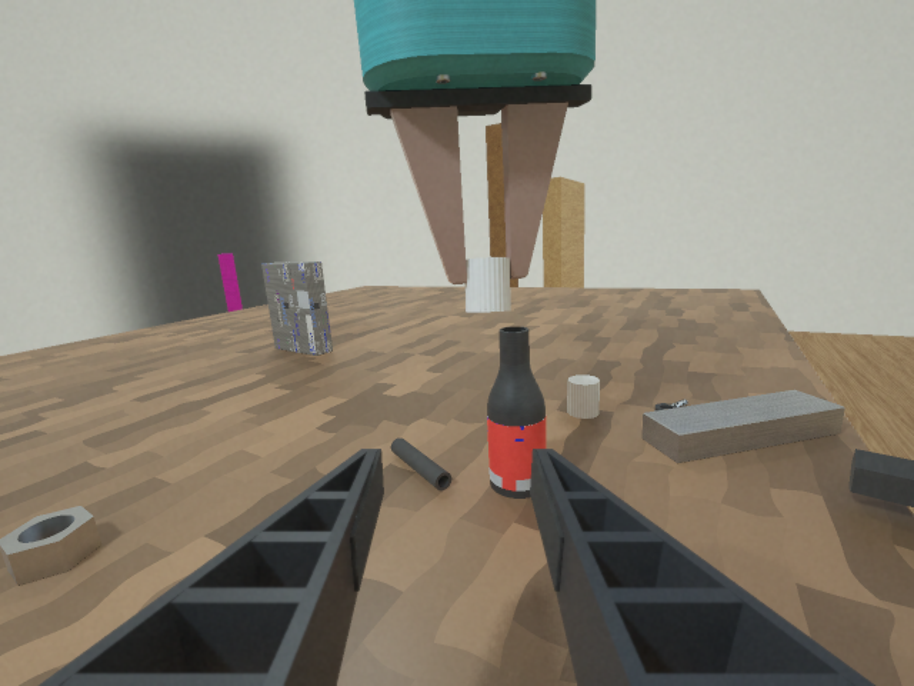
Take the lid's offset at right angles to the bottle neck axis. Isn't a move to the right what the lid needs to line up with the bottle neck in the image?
Yes

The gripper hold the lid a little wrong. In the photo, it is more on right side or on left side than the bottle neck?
Left side

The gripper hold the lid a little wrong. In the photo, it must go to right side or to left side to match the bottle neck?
Right side

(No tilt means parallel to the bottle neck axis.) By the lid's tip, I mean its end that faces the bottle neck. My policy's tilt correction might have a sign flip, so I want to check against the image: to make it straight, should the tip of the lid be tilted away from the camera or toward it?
The tip should be tilted away from the camera.
